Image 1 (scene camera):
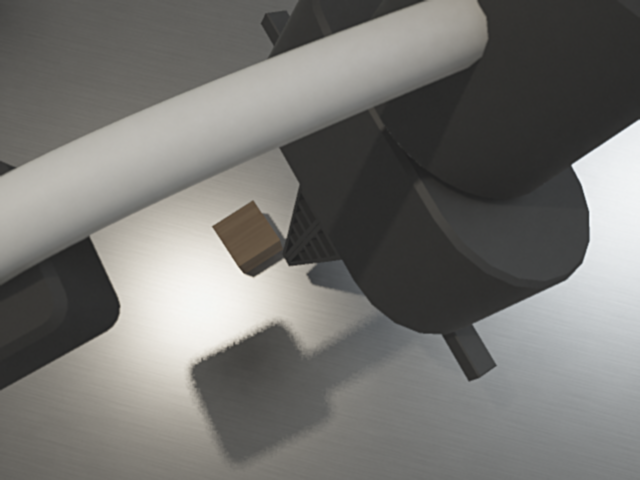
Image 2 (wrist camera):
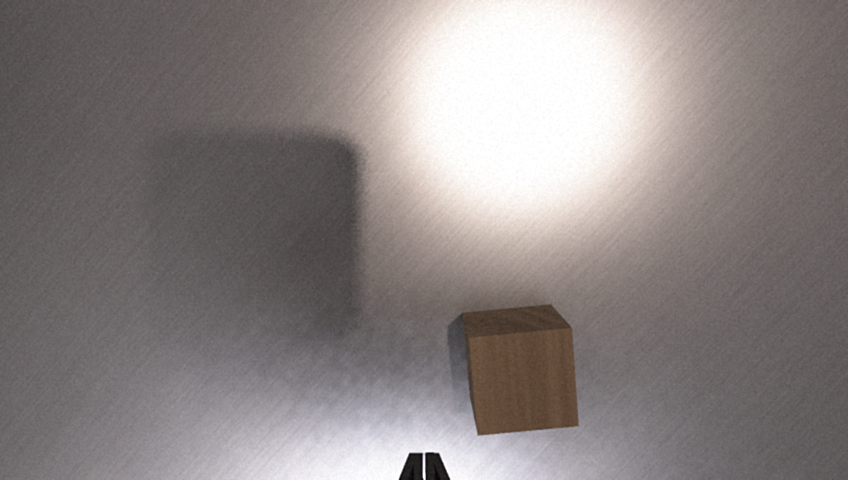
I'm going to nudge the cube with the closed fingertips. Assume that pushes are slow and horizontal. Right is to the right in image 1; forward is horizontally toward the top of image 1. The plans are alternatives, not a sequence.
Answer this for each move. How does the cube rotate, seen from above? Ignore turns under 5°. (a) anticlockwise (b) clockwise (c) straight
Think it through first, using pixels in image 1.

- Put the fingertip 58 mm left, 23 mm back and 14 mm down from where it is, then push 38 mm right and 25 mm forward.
Center of mass: (248, 238)
Path: (159, 315) to (252, 255)
Looking along the push, its line passes 8 mm right of the center of mass.
Pushing on the right turns it counterclockwise.
Answer: a

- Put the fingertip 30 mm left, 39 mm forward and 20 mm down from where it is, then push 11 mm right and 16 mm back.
Center of mass: (248, 238)
Path: (235, 176) to (259, 212)
Looking along the push, its line passes 10 mm left of the center of mass.
Pushing on the left turns it clockwise.
Answer: b

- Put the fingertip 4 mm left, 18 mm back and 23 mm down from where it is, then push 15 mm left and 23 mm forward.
Center of mass: (248, 238)
Path: (292, 305) to (258, 253)
The line of the push goes through the center of mass.
That leaves almost no lever to turn it.
Answer: c

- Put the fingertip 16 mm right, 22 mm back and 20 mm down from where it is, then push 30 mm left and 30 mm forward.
Center of mass: (248, 238)
Path: (339, 313) to (270, 245)
Looking along the push, its line passes 5 mm right of the center of mass.
Pushing on the right turns it counterclockwise.
Answer: a

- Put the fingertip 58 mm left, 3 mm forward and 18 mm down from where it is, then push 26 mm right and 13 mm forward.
Center of mass: (248, 238)
Path: (167, 255) to (227, 225)
Looking along the push, its line passes 9 mm left of the center of mass.
Pushing on the left turns it clockwise.
Answer: b
